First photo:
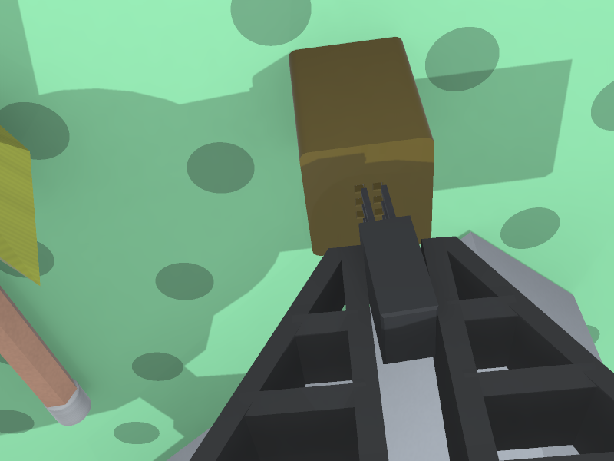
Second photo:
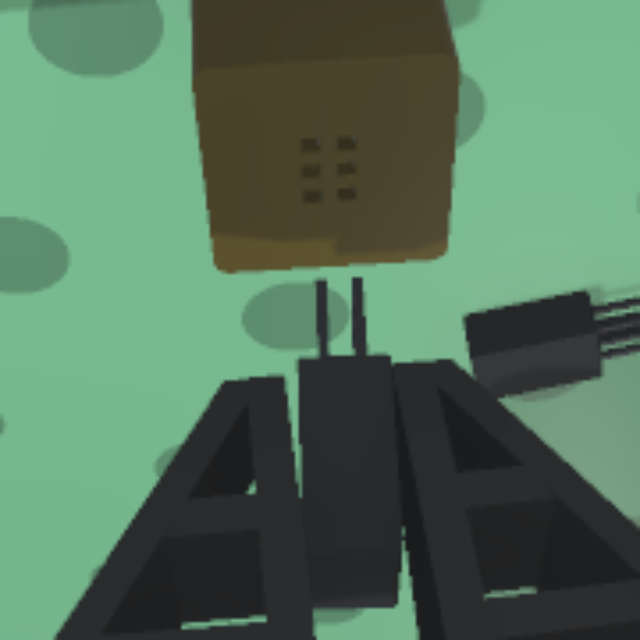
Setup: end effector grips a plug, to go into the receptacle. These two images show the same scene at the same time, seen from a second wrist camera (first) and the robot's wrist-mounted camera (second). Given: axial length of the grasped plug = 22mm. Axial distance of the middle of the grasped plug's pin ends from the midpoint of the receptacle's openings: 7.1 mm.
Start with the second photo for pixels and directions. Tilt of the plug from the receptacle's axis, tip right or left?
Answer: Right
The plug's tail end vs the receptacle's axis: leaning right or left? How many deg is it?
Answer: Left, 2 degrees
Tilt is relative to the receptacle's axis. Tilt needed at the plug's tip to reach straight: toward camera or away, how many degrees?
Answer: Away, 2°
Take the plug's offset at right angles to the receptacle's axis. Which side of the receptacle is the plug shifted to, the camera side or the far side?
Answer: The far side, 6.3 mm.
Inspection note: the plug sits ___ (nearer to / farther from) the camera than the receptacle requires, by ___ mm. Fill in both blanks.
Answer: Farther from, 6.3 mm
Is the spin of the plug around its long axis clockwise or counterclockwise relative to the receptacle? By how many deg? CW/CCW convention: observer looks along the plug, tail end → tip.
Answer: 0 degrees
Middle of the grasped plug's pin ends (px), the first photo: [374, 203]
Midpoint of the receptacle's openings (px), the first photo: [369, 200]
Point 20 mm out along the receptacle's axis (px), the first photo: [391, 313]
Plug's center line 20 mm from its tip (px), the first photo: [406, 324]
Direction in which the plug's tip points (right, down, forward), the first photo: [-0.11, -0.68, 0.73]
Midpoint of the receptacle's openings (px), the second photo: [329, 171]
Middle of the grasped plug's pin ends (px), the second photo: [339, 303]
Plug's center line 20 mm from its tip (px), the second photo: [351, 556]
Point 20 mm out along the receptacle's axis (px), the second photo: [353, 398]
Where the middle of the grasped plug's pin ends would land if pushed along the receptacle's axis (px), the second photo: [331, 231]
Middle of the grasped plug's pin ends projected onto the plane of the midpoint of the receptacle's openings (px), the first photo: [367, 167]
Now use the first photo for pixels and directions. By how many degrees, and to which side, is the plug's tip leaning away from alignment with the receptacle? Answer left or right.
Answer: 2 degrees, left
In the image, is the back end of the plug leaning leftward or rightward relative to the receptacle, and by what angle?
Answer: Rightward, 2°
